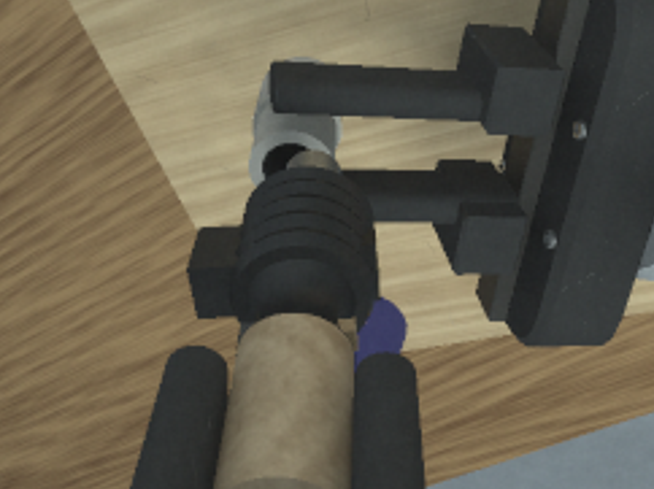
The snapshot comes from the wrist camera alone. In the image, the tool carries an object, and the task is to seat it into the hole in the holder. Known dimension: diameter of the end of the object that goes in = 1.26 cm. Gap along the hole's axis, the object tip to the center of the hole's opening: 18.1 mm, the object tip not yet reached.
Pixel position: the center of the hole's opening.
[291, 168]

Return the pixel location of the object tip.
[313, 172]

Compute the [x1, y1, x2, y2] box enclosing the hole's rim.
[264, 145, 318, 190]

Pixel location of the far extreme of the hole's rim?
[288, 190]

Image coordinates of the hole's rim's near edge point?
[294, 145]

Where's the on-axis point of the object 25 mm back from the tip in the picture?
[306, 246]

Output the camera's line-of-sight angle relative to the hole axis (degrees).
34.4

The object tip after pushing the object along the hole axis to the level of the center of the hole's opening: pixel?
[317, 130]

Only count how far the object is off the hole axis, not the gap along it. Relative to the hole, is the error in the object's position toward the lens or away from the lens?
Toward the lens

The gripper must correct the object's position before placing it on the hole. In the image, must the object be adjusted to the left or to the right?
To the left

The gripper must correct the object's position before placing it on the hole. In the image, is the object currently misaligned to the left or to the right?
To the right
